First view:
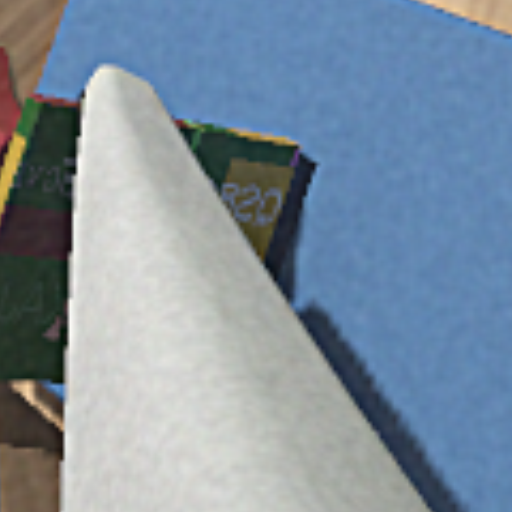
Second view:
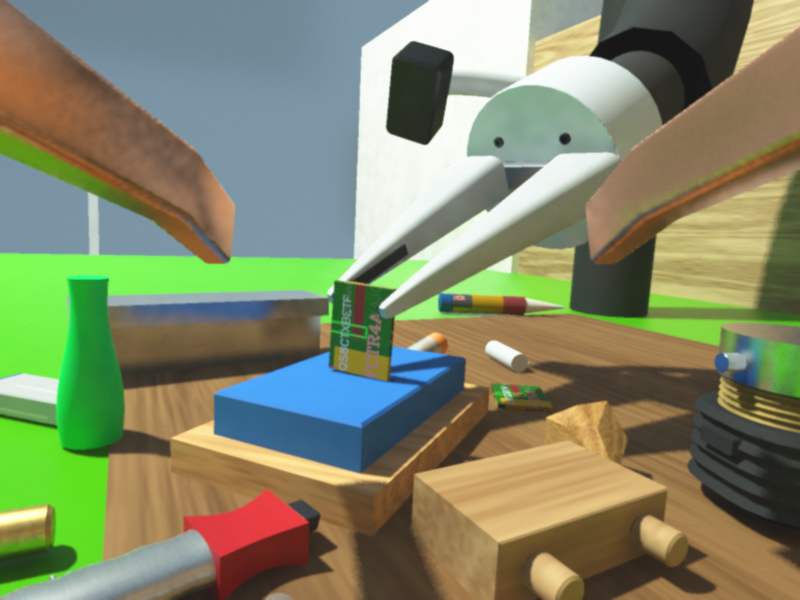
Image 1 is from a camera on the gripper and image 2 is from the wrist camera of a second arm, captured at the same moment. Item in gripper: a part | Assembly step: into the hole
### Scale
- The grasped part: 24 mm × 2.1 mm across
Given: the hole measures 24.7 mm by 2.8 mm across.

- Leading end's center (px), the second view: x=358, y=374

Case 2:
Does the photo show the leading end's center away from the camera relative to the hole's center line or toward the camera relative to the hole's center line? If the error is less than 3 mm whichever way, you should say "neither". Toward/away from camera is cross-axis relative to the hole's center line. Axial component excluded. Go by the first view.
neither

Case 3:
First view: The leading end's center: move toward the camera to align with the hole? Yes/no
Yes
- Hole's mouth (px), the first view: x=263, y=282
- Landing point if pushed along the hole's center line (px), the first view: x=258, y=263

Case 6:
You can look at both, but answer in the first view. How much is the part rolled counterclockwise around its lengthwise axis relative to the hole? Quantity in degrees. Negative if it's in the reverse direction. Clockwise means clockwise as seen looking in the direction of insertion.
-2
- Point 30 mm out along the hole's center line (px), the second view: x=366, y=291
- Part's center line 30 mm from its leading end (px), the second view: x=364, y=290
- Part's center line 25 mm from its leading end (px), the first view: x=51, y=241
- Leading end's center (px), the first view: x=254, y=262

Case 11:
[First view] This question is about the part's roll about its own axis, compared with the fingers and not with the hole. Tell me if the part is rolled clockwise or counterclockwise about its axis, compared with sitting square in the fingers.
Counterclockwise

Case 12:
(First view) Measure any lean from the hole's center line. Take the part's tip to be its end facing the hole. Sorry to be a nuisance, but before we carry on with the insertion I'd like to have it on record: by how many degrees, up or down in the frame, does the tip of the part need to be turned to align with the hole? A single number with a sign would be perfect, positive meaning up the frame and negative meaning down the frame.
-2°

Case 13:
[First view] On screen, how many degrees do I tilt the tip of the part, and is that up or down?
2°, down
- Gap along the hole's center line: 0.6 mm
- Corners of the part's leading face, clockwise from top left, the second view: x=328, y=368, x=331, y=366, x=389, y=380, x=386, y=381

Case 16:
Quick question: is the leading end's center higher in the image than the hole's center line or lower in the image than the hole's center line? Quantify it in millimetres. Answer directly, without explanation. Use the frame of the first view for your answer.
Higher, 1.7 mm

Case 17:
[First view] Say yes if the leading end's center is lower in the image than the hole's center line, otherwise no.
No
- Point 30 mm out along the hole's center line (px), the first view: x=19, y=246
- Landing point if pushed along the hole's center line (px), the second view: x=358, y=375
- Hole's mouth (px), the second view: x=363, y=375
